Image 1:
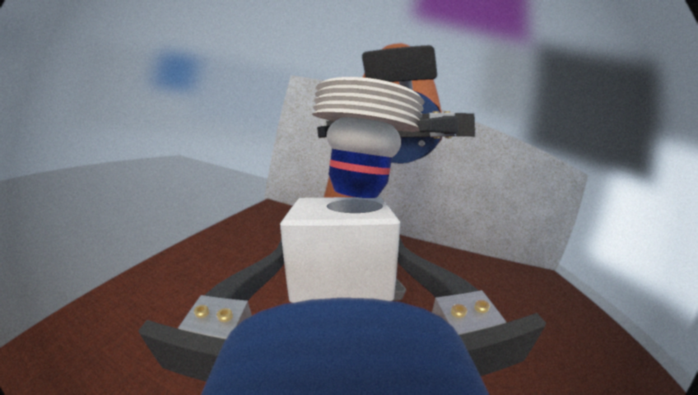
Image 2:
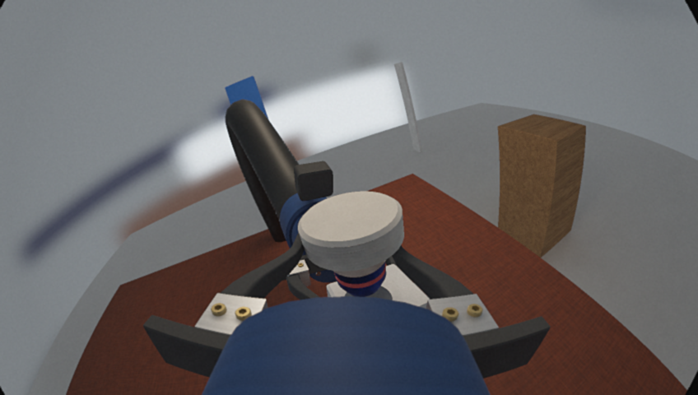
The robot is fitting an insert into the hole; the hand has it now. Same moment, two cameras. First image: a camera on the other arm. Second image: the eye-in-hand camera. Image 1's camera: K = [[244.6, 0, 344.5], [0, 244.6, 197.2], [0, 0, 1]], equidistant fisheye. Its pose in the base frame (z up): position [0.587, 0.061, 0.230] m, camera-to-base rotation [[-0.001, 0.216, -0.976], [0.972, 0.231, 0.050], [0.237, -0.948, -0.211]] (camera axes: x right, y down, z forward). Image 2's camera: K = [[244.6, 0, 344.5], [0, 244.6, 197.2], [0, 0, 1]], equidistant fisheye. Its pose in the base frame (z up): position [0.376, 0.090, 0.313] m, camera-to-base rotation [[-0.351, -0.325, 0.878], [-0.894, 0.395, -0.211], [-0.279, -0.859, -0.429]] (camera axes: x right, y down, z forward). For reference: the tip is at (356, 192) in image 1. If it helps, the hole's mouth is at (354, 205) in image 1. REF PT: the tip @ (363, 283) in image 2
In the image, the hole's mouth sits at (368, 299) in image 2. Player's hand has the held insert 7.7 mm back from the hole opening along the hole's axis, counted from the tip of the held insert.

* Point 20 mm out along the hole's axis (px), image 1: (354, 165)
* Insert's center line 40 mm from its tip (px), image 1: (368, 108)
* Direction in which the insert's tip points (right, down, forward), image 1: [-0.14, 0.97, 0.21]
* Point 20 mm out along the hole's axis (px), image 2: (368, 273)
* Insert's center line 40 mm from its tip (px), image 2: (351, 226)
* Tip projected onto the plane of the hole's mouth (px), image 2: (363, 293)
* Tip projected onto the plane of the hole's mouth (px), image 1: (356, 208)
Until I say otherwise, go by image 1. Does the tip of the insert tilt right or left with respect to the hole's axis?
Left
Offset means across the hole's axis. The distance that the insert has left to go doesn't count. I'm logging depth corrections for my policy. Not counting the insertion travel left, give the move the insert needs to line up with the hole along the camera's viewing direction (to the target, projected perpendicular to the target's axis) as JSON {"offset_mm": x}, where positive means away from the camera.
{"offset_mm": 6.0}
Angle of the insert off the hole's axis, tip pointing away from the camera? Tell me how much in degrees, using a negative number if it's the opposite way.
-1
